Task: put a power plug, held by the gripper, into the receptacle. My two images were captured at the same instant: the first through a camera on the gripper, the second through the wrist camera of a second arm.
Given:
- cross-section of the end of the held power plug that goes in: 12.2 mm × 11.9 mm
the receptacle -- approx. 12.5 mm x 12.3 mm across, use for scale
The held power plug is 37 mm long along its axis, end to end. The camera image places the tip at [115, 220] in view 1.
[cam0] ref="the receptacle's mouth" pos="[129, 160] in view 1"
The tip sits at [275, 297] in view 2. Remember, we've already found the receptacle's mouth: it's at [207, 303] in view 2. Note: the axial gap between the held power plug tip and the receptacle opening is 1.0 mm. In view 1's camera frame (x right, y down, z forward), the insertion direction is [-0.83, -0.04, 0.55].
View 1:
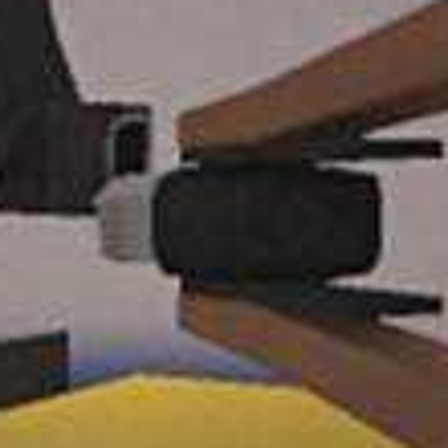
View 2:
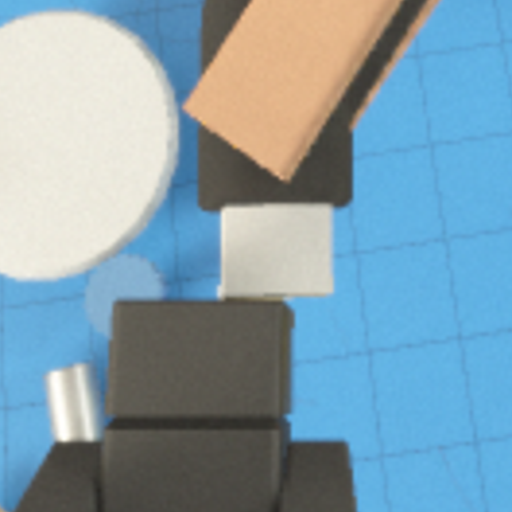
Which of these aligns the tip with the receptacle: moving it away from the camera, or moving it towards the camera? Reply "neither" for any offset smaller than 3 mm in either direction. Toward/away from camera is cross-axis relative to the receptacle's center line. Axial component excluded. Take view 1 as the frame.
Away

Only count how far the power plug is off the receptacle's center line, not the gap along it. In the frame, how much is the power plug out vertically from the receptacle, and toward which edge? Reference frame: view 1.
9.2 mm, toward the bottom edge

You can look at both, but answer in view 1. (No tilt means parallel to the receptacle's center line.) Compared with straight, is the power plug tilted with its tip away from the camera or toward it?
It's tilted with its tip toward the camera.

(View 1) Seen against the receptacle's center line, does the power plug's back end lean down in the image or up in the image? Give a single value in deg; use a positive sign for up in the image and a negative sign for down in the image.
+2.1

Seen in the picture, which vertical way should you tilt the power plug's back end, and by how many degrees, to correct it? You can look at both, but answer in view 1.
Down, 2.1°

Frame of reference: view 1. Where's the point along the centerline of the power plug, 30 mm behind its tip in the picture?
[318, 222]

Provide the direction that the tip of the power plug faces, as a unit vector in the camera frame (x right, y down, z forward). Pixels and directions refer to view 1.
[-0.85, 0.00, 0.53]

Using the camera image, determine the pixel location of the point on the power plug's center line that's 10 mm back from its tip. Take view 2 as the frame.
[275, 200]

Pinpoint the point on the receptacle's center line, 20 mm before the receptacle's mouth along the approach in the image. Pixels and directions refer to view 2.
[217, 104]

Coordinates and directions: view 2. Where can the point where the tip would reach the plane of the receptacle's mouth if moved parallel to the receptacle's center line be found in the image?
[275, 307]

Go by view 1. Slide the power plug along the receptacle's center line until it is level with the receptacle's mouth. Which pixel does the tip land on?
[109, 219]
